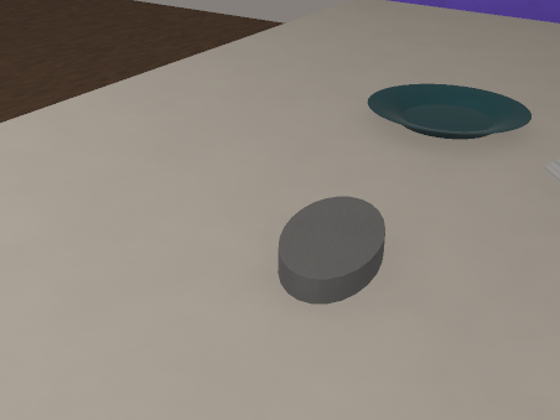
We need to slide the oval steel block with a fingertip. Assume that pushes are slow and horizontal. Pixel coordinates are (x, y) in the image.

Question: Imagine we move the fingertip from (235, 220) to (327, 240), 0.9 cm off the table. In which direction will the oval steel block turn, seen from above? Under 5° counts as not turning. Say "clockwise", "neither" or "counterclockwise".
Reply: neither

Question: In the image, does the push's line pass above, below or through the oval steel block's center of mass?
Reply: Through it

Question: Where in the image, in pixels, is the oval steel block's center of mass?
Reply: (332, 244)

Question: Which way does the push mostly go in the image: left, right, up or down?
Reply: right
